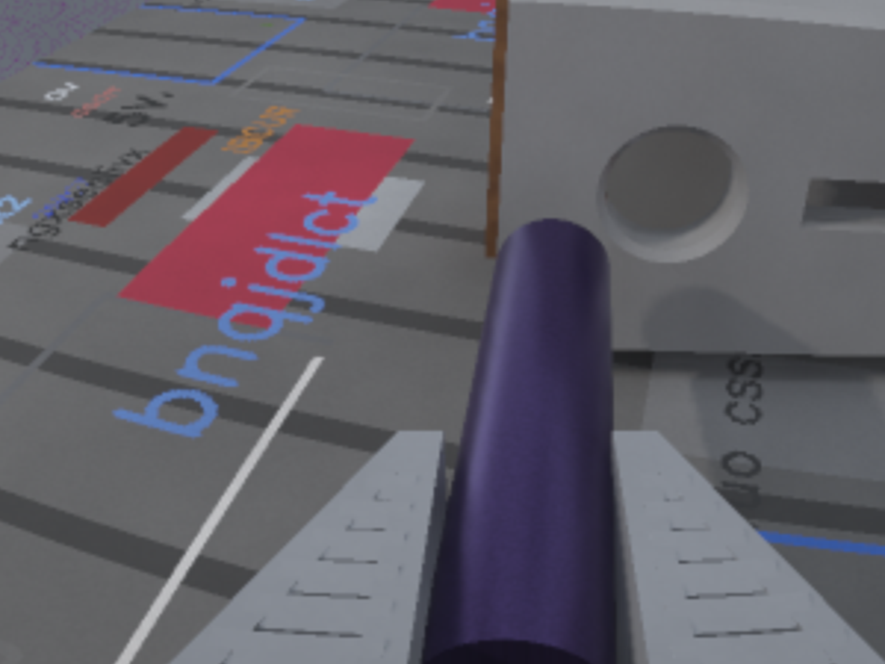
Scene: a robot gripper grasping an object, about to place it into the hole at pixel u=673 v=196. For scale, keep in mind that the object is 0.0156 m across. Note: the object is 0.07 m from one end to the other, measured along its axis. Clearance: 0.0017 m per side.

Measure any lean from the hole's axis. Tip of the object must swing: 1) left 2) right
1
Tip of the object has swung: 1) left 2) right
2
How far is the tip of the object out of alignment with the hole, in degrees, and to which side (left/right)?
3 degrees, right
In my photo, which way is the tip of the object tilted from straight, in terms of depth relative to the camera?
Away from the camera
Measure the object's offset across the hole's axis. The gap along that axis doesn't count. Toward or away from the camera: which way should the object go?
Toward the camera
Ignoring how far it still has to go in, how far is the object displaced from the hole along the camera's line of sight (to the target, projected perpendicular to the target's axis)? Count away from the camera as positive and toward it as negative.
+4 mm
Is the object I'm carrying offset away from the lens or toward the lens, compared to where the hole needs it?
It's offset away from the lens.
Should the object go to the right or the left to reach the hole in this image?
The right
